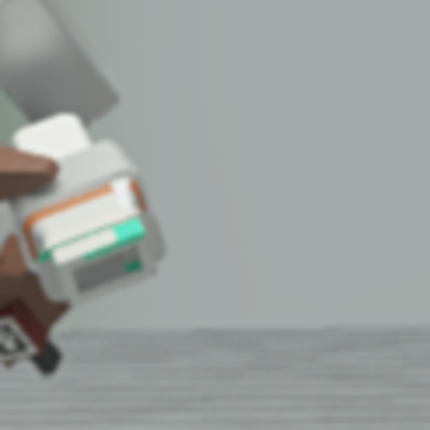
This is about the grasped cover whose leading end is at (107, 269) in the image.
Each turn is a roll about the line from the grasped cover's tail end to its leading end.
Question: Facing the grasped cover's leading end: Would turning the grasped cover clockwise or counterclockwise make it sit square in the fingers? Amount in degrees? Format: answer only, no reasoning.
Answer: counterclockwise, 18°

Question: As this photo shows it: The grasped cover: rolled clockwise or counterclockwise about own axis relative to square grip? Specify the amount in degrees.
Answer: clockwise, 18°

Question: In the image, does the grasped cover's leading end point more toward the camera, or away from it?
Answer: toward

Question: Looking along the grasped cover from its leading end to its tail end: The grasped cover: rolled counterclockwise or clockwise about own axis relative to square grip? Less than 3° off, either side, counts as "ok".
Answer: clockwise

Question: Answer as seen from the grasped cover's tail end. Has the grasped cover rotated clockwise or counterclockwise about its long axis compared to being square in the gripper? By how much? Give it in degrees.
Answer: counterclockwise, 18°
